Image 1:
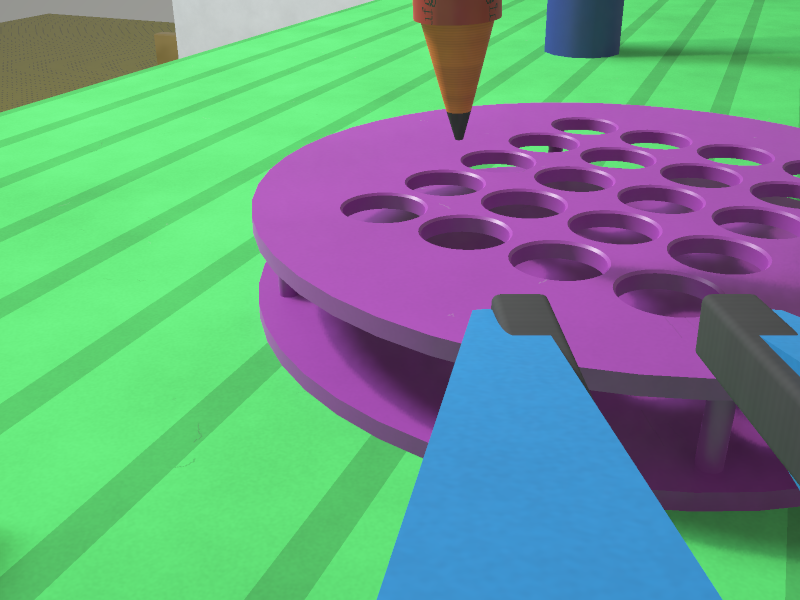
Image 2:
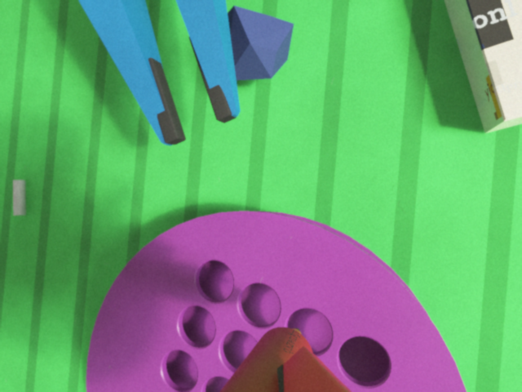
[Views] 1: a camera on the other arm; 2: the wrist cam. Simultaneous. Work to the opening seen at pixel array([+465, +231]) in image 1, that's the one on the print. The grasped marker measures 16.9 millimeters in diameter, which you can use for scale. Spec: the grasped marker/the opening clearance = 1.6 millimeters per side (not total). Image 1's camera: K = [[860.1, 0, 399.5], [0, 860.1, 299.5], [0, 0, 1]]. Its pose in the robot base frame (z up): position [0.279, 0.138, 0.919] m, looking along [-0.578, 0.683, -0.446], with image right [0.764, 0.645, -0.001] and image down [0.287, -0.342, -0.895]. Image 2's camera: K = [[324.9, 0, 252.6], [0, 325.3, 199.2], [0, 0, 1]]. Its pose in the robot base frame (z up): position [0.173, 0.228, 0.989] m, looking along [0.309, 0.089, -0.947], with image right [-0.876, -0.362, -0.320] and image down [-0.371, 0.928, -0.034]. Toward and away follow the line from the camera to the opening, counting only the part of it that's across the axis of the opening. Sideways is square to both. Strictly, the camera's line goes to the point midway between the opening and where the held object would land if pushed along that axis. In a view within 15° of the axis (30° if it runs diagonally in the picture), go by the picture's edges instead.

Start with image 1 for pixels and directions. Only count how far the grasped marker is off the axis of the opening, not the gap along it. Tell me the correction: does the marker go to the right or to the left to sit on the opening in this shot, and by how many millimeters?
To the right, 2 millimeters

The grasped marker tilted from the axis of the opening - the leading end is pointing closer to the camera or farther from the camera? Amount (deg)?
farther, 1°

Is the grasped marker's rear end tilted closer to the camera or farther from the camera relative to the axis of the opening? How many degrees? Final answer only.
closer, 1°

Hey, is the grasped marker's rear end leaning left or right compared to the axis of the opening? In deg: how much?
left, 2°

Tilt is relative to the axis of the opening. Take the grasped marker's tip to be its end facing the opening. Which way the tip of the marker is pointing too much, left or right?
It points too much to the right.

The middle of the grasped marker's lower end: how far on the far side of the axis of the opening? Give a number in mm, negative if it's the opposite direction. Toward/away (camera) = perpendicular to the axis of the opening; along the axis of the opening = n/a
-9

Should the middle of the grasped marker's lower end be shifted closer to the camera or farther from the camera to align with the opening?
farther
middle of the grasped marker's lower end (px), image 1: (459, 139)
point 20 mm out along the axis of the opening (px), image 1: (468, 144)
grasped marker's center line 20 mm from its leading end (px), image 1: (457, 38)
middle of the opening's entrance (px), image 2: (308, 332)
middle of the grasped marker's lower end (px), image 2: (297, 330)
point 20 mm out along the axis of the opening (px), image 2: (299, 351)
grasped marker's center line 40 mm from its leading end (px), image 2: (271, 382)
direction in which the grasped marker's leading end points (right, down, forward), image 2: [0.29, 0.07, 0.96]
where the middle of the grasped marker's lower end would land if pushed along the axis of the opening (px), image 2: (307, 311)
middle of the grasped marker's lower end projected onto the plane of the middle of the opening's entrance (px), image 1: (455, 245)
